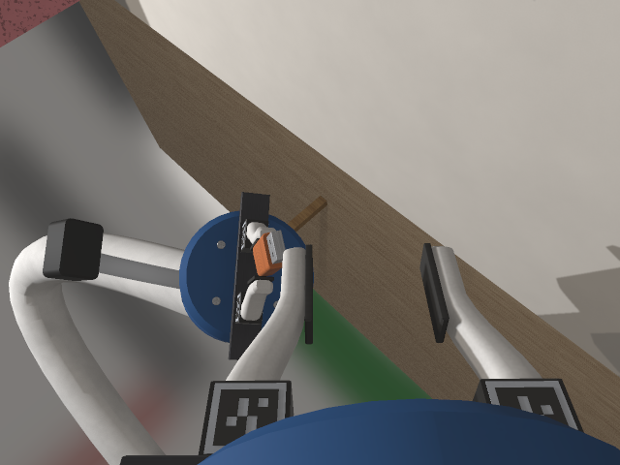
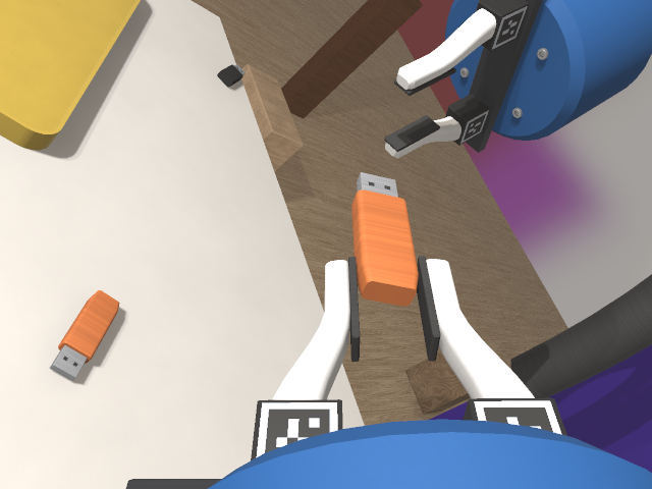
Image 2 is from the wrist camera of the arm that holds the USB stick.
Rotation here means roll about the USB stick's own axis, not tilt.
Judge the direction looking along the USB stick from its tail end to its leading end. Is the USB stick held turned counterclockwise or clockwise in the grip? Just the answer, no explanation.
Clockwise

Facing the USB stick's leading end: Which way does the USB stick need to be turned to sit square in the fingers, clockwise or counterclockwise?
Clockwise

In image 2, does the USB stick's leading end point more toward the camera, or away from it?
Away
